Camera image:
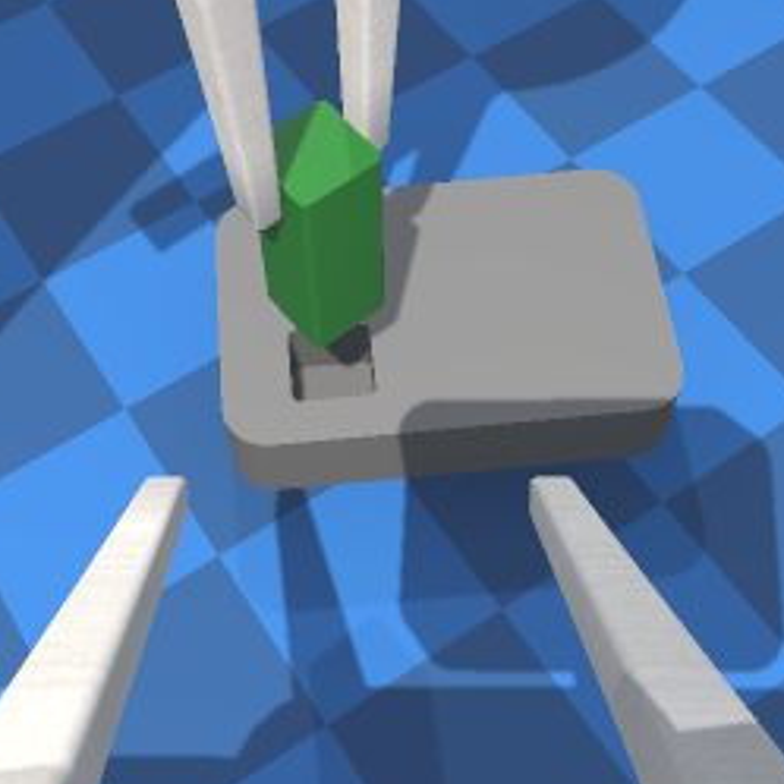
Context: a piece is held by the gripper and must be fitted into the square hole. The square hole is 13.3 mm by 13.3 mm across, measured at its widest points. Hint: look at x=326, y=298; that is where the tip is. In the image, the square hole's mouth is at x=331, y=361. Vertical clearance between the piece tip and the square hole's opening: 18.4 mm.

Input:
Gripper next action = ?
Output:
Twist the piece 33° clockwise, as seen from its rear end. Then slide it straight in.
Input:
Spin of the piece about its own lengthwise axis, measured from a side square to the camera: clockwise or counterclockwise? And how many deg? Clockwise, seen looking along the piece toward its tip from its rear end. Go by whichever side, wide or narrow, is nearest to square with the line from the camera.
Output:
Counterclockwise, 33°
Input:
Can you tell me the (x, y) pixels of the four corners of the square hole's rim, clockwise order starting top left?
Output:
x=287, y=330, x=368, y=323, x=376, y=394, x=292, y=402
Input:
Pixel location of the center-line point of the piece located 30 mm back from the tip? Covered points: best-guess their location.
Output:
x=315, y=172
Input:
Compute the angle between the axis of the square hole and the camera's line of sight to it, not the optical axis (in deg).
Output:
31°
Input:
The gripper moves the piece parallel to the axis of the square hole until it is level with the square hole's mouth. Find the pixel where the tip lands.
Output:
x=331, y=361
